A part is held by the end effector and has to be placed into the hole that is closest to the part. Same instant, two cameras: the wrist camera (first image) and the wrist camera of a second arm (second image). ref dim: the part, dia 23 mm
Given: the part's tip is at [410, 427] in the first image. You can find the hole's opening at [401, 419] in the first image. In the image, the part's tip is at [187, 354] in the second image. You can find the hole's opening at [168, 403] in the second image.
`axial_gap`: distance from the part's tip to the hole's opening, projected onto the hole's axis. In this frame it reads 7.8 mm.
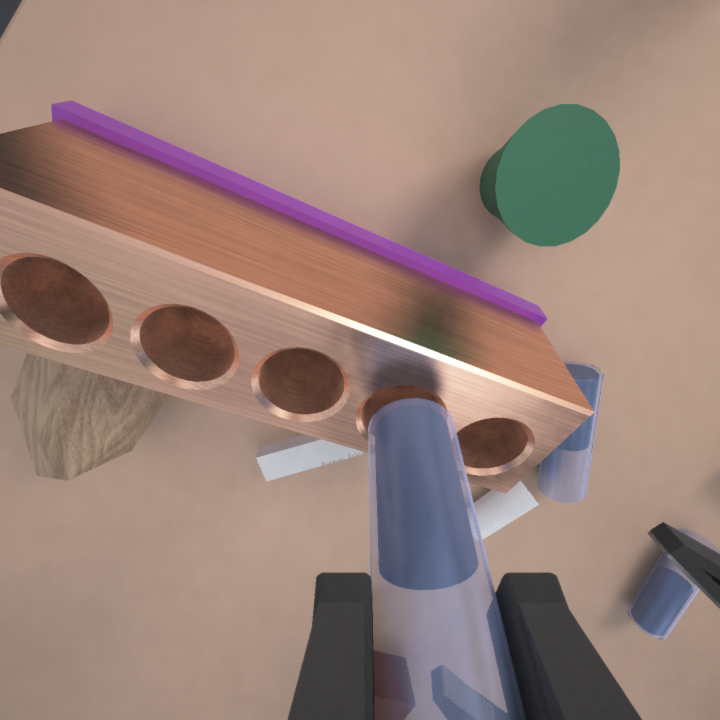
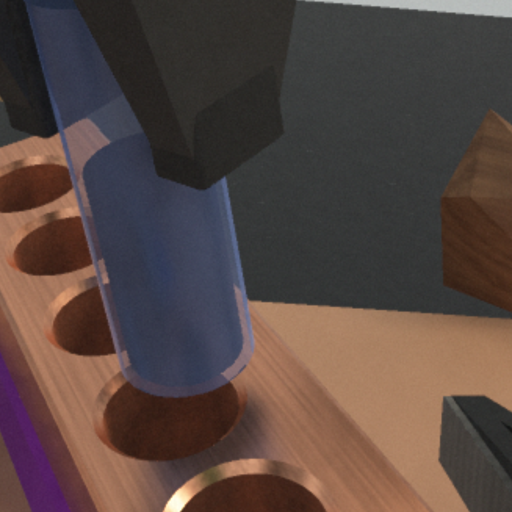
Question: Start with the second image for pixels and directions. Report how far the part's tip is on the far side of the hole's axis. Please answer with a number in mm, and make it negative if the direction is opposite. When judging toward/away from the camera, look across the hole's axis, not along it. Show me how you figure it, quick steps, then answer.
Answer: The second image: tip at [187, 354], hole at [168, 403]
The first image: tip at [410, 427], hole at [401, 419]
Let g be the gap along the axis, d the offset away from the second image's camera, and s the offset to the right in the second image
s ≈ 4.9 mm
In the second image it looks 7.0 mm out along the axis: 0.75 g + 0.66 d - 0.01 s = 7.0
In the first image it looks 2.2 mm out along the axis: 0.71 g - 0.5 d - 0.49 s = 2.2
Solving: g = 7.8 mm, d = 1.8 mm
So: 1.8

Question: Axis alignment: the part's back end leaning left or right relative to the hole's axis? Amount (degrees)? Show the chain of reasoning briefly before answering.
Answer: Tip at [187, 354]
30 mm back along its center line: [154, 205]
If it were straight, that would be at [154, 205]
The difference has a component of 0.0 px right
At about 6.45 px/mm, that's 0.0 / 6.45 = 0.0 mm
Its back end leans asin(0.0 / 30) = 0° that way
So: 0°
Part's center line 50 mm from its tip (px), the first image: [436, 636]
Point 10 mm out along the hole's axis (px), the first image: [404, 445]
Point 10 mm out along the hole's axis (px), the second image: [158, 358]
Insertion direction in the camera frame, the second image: [0.19, 0.85, 0.49]
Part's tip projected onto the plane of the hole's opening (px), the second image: [194, 389]
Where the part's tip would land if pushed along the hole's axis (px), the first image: [408, 407]
